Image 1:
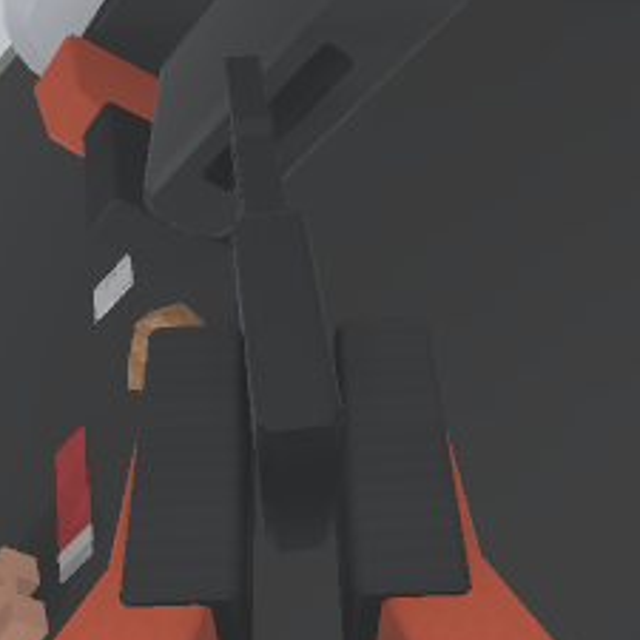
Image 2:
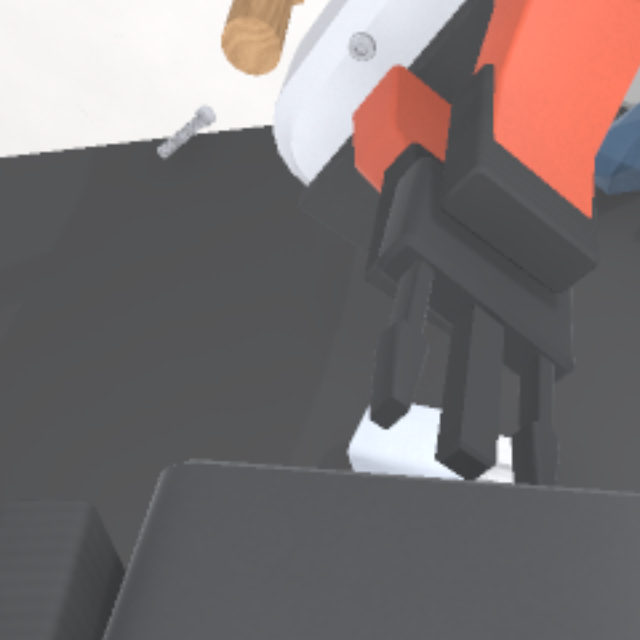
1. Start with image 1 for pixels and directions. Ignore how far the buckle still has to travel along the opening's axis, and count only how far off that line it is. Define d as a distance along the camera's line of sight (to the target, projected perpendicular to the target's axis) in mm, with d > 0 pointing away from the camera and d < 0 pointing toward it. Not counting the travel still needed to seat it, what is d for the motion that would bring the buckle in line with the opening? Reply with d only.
1

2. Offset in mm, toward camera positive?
1 mm

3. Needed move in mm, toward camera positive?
-1 mm

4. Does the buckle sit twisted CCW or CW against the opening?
It sits twisted 39° CCW.

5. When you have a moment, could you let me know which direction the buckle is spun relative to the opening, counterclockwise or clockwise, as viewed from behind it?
Counterclockwise

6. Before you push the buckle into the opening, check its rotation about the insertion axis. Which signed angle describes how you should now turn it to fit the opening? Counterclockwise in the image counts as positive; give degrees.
-39°

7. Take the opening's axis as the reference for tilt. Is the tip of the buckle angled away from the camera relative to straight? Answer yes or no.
no

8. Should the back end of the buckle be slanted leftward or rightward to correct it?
It should be slanted leftward.

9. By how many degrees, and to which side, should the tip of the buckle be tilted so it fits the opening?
7° to the right

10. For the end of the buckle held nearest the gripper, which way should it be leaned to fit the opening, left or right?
left

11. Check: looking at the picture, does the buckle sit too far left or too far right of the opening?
Too far left
